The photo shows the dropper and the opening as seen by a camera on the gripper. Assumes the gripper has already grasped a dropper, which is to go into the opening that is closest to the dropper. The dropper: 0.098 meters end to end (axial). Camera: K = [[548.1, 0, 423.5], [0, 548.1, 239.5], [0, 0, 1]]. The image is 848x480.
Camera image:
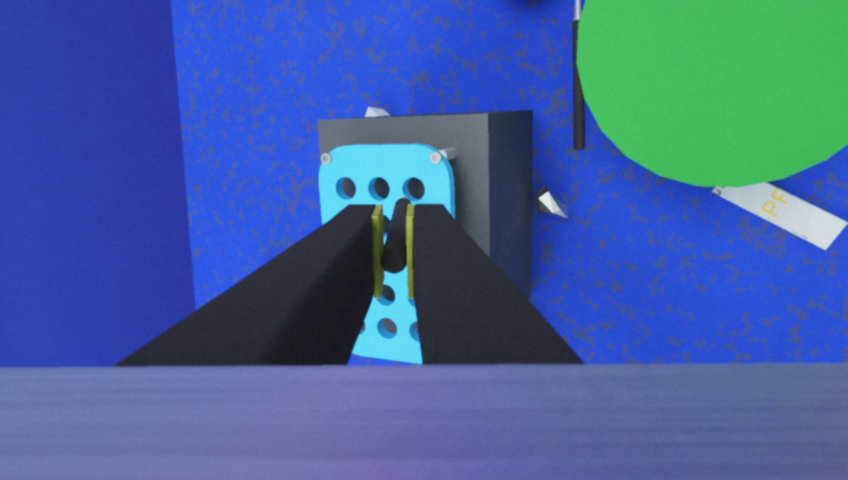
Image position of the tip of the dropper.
(405,196)
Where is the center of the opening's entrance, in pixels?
(413,189)
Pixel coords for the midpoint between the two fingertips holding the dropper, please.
(396,241)
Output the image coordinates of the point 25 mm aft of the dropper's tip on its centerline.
(403,207)
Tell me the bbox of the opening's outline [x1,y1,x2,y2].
[402, 177, 425, 201]
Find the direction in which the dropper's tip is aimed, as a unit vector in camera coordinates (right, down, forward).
[0.00, -0.25, 0.97]
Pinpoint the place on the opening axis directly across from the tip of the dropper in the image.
(407,191)
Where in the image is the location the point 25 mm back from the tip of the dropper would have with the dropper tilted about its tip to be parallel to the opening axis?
(380,206)
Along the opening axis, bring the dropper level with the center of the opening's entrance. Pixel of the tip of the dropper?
(411,193)
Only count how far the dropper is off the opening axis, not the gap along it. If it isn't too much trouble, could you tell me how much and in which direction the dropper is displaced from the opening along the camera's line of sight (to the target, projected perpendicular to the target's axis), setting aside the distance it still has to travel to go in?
2 mm away from the camera
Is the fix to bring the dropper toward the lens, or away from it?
Toward the lens, 2 mm.
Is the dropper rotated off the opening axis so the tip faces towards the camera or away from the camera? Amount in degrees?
19° away
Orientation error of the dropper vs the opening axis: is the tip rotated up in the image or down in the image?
Up
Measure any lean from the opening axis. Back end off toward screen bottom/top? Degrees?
Toward screen bottom, 8°
